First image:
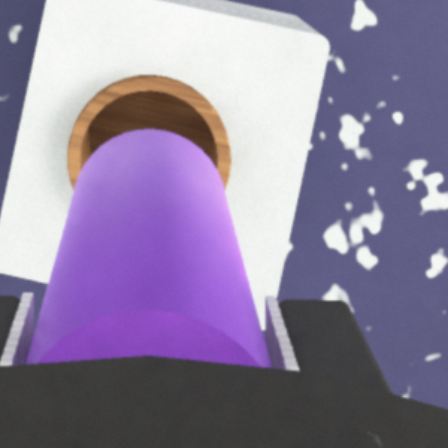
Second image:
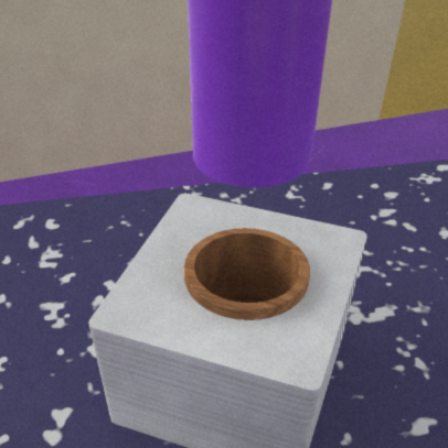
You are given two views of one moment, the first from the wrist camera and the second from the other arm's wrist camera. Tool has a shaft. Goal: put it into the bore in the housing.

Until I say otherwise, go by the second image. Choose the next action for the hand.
It's lined up and straight, so push it straight in.
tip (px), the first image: (149, 206)
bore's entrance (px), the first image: (148, 159)
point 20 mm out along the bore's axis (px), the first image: (148, 181)
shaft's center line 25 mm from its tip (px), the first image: (149, 245)
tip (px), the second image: (251, 154)
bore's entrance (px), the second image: (246, 265)
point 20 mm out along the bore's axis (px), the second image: (250, 213)
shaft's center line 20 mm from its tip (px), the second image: (255, 78)
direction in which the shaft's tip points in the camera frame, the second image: [0.01, 0.68, 0.74]
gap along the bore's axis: 3.87 cm
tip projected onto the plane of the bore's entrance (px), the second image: (245, 265)
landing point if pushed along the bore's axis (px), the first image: (150, 160)
